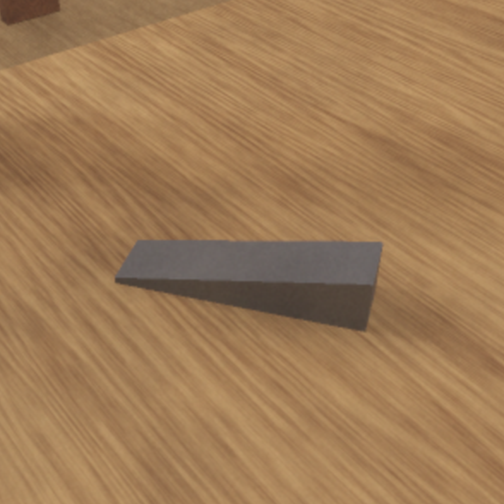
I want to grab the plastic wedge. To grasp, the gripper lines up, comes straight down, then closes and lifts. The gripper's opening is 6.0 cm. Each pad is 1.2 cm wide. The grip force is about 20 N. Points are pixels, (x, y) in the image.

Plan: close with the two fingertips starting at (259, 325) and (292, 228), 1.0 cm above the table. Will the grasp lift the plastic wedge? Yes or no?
Yes
